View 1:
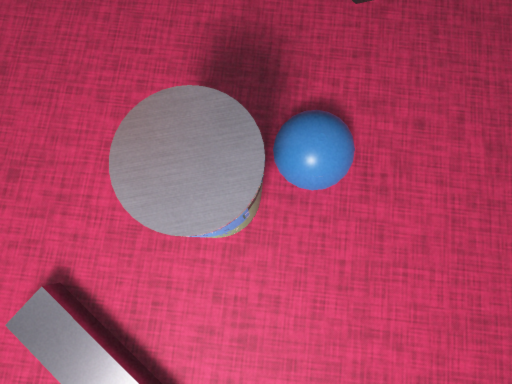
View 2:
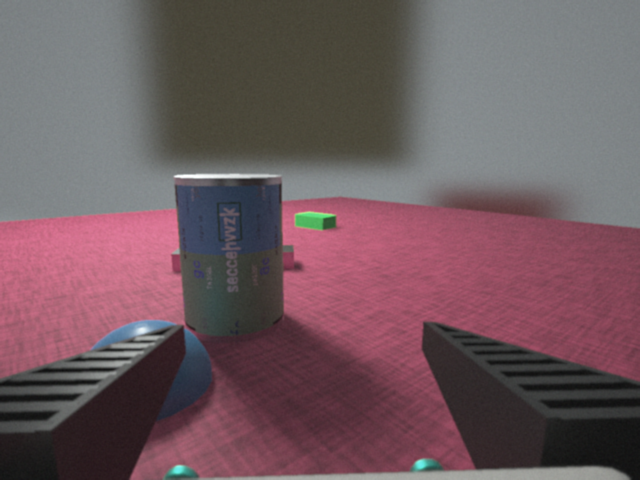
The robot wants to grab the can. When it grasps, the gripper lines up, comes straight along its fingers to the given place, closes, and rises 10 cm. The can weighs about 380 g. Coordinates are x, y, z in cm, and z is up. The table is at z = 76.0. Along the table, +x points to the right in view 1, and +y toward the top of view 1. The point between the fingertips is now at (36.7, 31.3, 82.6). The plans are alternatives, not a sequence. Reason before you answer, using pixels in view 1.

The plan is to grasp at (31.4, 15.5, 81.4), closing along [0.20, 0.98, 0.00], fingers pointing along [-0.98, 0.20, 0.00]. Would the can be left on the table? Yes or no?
Open fingertips: (228, 240) and (251, 133)
Their height above the table: 5.4 cm
Way in: clear.
The fingers overlap it by 1.5 cm from their tips.
They meet a corner or a slope.
That's too steep for friction to hold.
Answer: Yes

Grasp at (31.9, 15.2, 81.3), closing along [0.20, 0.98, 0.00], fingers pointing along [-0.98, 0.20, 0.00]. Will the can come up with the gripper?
Open fingertips: (235, 245) and (258, 138)
Their height above the table: 5.3 cm
Way in: clear.
The fingers overlap it by 0.9 cm from their tips.
They meet a corner or a slope.
That's too steep for friction to hold.
Answer: No
